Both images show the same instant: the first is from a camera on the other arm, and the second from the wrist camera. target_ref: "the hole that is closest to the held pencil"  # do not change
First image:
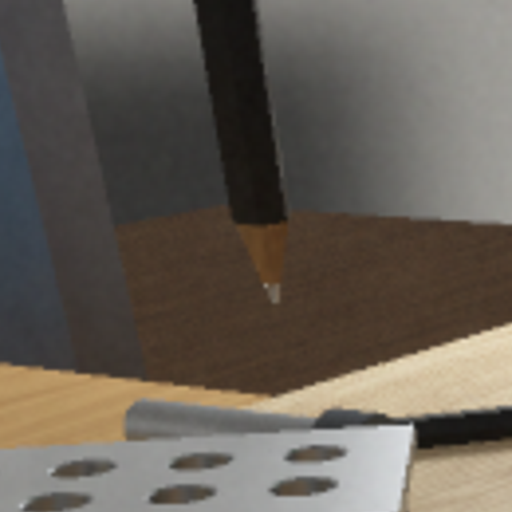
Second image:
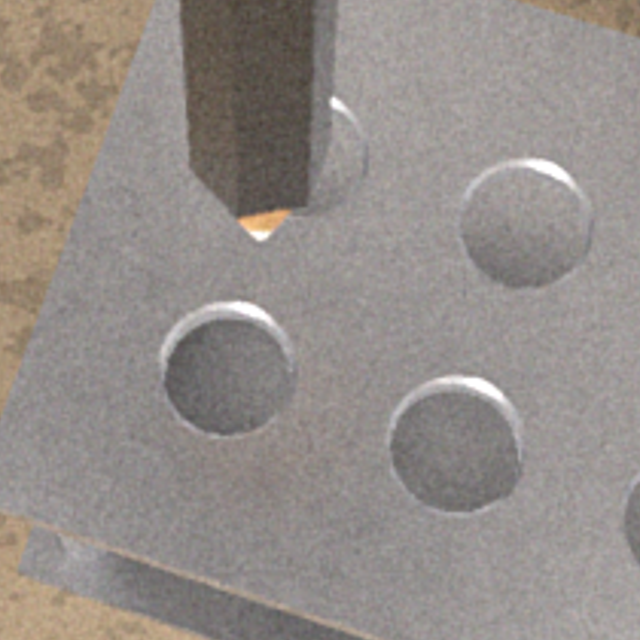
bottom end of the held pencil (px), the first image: (275, 303)
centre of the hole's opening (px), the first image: (315, 453)
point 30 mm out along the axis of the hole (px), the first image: (285, 283)
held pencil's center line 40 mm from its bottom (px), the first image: (233, 46)
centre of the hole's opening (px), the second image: (227, 370)
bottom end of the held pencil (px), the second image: (260, 233)
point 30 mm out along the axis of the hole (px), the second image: (220, 280)
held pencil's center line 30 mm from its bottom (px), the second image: (259, 55)
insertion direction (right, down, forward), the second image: [0.04, 0.34, 0.94]
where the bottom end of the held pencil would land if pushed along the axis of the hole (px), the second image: (262, 321)
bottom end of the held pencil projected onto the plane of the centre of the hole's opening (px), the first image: (303, 462)

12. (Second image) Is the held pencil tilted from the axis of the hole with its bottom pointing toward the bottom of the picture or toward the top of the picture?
down

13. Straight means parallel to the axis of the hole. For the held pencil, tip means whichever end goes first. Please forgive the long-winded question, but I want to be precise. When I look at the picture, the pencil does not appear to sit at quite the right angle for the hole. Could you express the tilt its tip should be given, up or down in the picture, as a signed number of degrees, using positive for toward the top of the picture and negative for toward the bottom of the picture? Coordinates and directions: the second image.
+7°

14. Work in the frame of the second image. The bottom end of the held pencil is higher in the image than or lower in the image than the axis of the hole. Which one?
higher

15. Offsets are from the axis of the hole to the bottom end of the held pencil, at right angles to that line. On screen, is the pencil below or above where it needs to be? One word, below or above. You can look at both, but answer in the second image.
above
